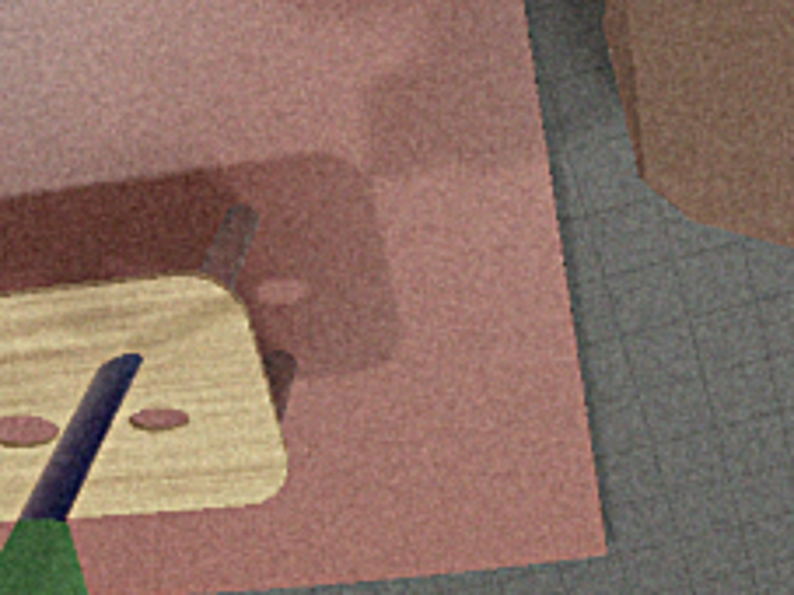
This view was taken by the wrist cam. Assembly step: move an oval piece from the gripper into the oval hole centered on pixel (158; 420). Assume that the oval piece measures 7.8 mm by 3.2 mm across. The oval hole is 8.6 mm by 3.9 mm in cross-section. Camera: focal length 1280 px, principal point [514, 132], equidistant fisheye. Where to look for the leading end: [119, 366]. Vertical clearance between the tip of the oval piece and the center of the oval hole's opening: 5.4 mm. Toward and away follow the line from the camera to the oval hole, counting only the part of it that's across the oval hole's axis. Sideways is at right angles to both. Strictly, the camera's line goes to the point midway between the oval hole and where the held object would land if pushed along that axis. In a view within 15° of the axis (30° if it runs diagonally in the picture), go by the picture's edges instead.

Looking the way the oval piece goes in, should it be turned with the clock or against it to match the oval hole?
With it
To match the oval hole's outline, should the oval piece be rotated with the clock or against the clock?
with
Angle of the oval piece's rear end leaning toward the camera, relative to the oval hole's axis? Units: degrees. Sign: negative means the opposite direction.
+1
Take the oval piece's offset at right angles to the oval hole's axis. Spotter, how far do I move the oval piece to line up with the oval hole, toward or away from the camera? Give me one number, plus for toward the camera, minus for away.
-9 mm
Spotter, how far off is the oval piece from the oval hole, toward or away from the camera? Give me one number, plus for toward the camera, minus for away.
+9 mm
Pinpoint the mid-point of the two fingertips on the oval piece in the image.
[4, 560]
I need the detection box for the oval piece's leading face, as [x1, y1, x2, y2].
[98, 354, 140, 379]
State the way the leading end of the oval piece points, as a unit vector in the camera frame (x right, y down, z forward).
[0.00, -0.35, 0.94]
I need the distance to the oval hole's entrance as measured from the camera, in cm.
17.2 cm
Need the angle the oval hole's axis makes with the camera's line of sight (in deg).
38°
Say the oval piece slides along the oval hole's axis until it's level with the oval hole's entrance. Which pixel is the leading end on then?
[130, 344]
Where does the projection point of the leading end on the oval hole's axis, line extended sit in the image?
[148, 443]
